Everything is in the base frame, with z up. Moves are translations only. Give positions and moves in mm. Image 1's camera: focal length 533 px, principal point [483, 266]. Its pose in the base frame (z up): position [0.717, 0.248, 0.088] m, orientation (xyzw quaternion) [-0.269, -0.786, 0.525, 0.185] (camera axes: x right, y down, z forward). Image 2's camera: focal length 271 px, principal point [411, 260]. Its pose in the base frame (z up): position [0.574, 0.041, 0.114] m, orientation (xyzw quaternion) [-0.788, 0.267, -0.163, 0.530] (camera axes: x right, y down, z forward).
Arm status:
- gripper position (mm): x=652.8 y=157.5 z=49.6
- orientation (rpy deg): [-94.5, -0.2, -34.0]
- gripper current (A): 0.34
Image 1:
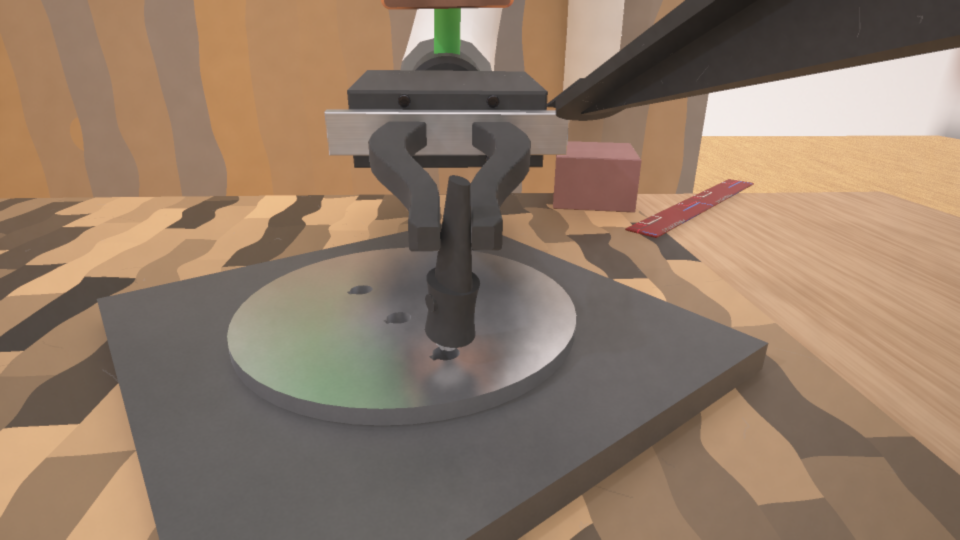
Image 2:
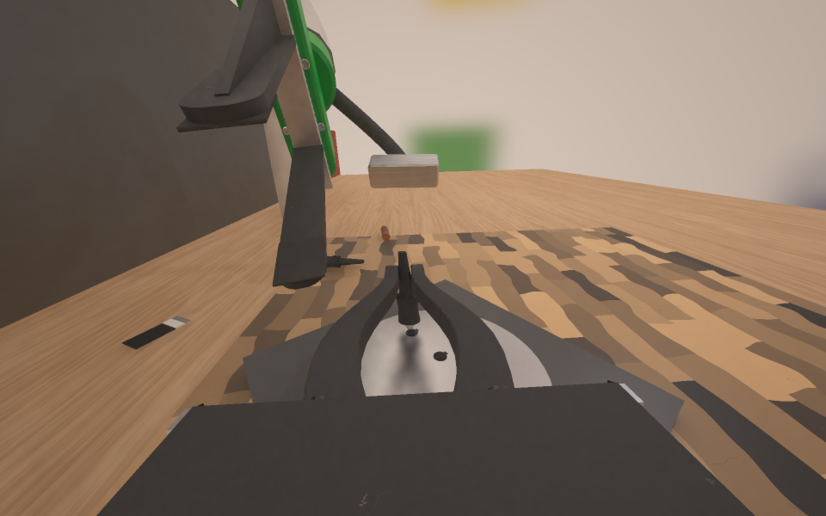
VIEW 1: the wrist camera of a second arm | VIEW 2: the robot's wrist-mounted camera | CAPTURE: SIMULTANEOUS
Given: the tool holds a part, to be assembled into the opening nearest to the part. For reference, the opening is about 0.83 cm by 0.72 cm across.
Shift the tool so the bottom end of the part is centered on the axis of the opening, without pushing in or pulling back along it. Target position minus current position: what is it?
x=0.1 y=-1.4 z=0.0
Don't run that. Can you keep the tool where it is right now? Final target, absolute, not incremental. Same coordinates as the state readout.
x=652.8 y=157.5 z=49.6
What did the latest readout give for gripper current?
0.34 A
